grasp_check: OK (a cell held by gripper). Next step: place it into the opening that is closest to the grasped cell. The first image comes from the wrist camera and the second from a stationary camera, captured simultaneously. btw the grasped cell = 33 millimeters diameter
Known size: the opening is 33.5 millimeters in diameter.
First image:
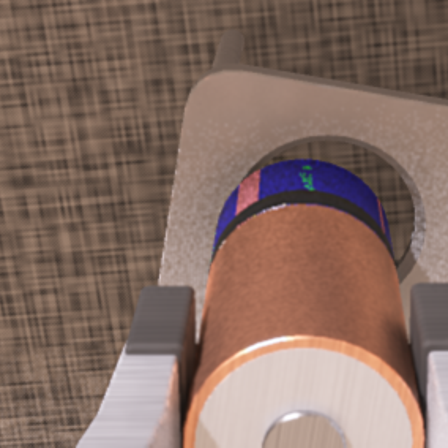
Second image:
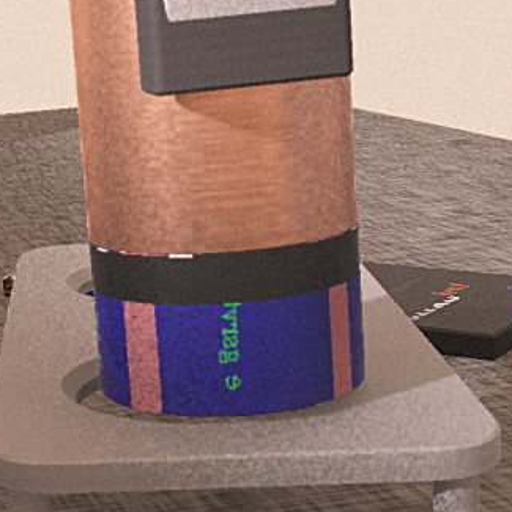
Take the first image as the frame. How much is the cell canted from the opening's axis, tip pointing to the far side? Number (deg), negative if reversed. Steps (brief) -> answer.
Tip at (302, 239)
50 mm back along its center line: (303, 397)
If it were straight, that would be at (292, 405)
The difference has a component of 8.1 px to the near side
At about 5.86 px/mm, that's 8.1 / 5.86 = 1.4 mm
Its tail end leans asin(1.4 / 50) = 2° that way, so its tip points to the far side
Final answer: 2
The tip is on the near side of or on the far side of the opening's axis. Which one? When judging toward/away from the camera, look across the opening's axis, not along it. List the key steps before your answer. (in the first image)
The first image: tip at (302, 239), opening at (327, 226)
The second image: tip at (231, 381), opening at (203, 378)
Let g be the gap along the axis, d the offset away from the first image's camera, and s the offset to the right in the first image
s ≈ -4.7 mm
In the first image it looks 2.5 mm out along the axis: 0.46 g + 0.89 d + 0.02 s = 2.5
In the second image it looks -0.4 mm out along the axis: 0.96 g + 0.06 d + 0.28 s = -0.4
Solving: g = 0.8 mm, d = 2.5 mm
Final answer: far side
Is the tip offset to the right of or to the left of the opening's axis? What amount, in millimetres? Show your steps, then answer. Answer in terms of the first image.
Tip at (302, 239), opening at (327, 226)
Gap along the axis ≈ 0.8 mm
Pushed straight in, it lands at (302, 237)
Its miss has a component of 24.5 px left
Scale that way ≈ 5.27 px/mm
Offset = 24.5 / 5.27 = 4.6 mm
Final answer: left, 4.6 mm
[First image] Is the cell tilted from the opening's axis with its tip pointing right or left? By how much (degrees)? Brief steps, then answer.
Tip at (302, 239)
50 mm back along its center line: (303, 397)
If it were straight, that would be at (292, 405)
The difference has a component of 10.6 px right
At about 6.84 px/mm, that's 10.6 / 6.84 = 1.5 mm
Its tail end leans asin(1.5 / 50) = 2° that way, so its tip points left
Final answer: left, 2 degrees
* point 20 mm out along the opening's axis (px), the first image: (326, 281)
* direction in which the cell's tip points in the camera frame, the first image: [-0.02, -0.27, 0.96]
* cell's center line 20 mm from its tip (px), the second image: (221, 227)
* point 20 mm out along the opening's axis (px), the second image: (198, 228)
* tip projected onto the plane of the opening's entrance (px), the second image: (231, 387)
